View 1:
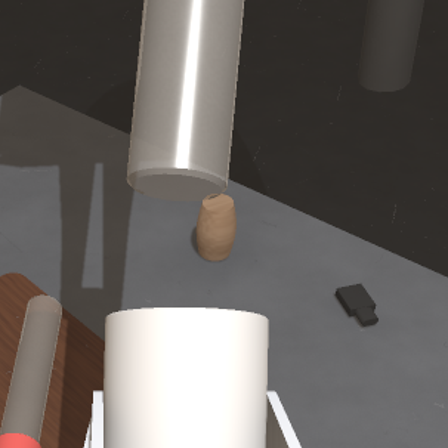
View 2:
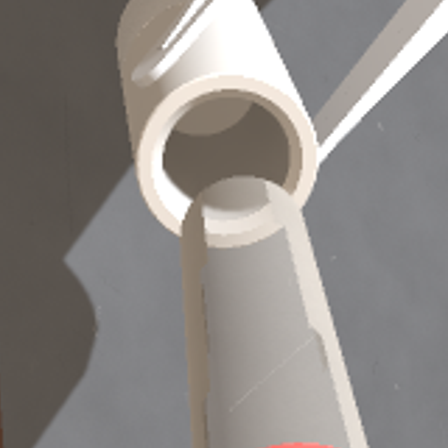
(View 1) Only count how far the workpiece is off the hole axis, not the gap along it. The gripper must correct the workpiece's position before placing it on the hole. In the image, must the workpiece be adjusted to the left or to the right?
To the right
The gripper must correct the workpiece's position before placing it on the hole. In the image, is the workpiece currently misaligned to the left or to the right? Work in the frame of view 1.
To the left
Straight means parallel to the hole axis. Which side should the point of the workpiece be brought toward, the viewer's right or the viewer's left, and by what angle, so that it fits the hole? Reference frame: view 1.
The viewer's right, 4°
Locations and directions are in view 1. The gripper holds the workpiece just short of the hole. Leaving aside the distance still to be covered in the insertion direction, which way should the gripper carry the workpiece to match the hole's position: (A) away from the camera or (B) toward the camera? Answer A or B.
B
